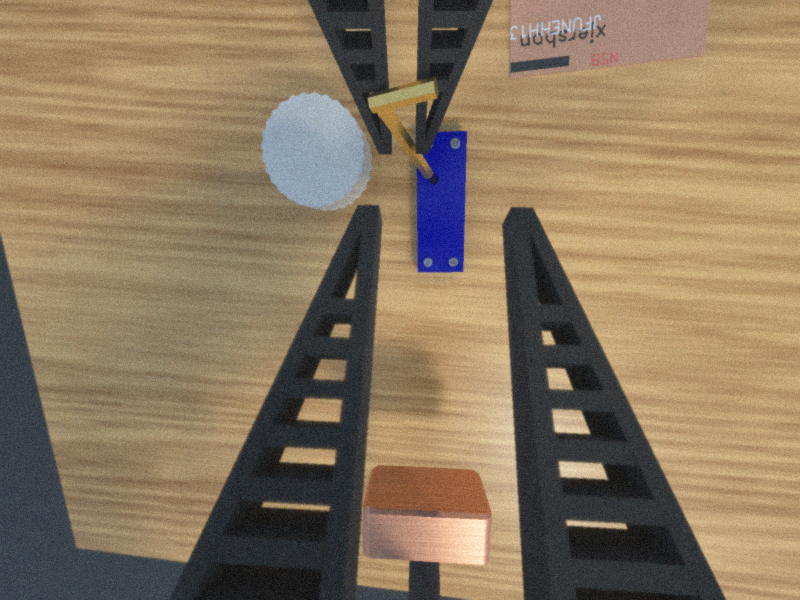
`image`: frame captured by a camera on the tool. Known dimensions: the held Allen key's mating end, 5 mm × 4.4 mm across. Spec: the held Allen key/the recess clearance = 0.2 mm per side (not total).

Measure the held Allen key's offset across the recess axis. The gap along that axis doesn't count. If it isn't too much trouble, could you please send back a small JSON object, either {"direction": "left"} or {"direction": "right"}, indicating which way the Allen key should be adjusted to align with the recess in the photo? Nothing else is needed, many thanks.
{"direction": "right"}
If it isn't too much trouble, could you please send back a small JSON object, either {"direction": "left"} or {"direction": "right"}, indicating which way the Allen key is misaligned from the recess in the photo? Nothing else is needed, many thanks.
{"direction": "left"}
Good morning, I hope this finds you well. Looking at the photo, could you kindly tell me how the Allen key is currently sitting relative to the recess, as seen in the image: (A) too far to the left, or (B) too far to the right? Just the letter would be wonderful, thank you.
A
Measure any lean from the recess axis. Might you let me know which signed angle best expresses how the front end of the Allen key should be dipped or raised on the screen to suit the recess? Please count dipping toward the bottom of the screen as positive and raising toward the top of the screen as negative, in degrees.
-12°
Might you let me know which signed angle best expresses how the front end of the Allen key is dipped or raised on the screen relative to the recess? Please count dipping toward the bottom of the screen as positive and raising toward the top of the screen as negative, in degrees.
+12°
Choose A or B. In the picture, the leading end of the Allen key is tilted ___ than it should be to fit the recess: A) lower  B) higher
A
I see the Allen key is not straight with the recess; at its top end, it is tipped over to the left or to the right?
It is tipped to the left.
